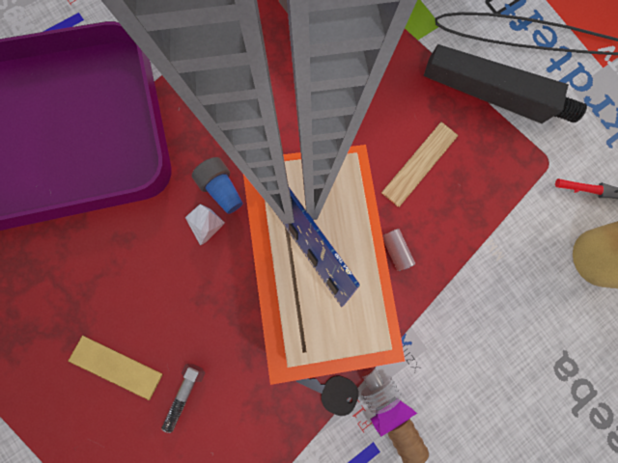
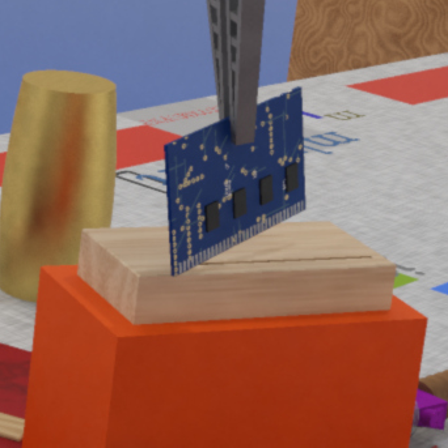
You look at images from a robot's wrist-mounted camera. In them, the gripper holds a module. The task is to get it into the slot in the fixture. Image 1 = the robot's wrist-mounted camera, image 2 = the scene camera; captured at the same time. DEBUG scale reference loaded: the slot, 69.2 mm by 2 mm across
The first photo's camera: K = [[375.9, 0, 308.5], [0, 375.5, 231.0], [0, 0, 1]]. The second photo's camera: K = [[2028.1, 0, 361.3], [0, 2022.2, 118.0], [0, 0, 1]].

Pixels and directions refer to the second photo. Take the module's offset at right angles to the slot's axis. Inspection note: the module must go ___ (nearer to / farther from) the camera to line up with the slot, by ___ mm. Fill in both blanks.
Farther from, 3.5 mm

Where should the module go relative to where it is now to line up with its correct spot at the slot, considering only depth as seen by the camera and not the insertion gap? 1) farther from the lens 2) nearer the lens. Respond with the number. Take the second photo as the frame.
1

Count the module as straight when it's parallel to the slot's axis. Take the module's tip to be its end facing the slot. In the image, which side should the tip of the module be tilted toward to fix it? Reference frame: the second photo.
Left

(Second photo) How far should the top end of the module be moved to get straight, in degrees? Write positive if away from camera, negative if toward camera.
+5.4°

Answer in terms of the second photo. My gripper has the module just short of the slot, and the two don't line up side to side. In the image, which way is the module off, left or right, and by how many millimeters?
Left, 14.2 mm

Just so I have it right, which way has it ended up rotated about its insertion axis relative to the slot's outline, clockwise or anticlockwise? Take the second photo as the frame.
Anticlockwise

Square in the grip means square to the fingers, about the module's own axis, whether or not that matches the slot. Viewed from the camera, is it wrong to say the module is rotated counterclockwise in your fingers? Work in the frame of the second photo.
No

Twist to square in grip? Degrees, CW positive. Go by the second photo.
+26.9°
